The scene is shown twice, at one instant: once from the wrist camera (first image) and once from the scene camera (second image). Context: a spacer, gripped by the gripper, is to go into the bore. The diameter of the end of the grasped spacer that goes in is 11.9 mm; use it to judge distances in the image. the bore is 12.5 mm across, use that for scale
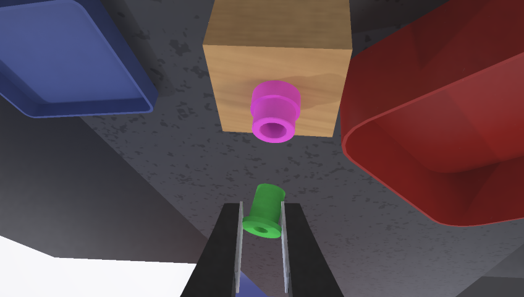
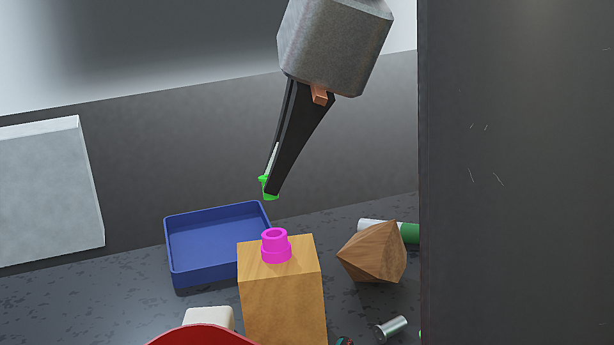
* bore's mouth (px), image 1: (273, 131)
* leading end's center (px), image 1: (271, 190)
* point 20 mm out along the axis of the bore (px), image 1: (269, 168)
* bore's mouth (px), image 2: (274, 233)
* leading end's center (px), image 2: (271, 198)
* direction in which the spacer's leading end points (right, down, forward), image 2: [0.11, 0.97, 0.23]
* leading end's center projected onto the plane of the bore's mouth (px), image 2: (275, 233)
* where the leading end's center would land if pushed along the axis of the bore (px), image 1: (276, 130)
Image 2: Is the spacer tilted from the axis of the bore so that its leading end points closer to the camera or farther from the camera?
closer
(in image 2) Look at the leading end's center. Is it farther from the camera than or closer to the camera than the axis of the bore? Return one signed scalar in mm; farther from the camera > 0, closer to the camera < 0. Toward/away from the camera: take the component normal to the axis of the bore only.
-1.6
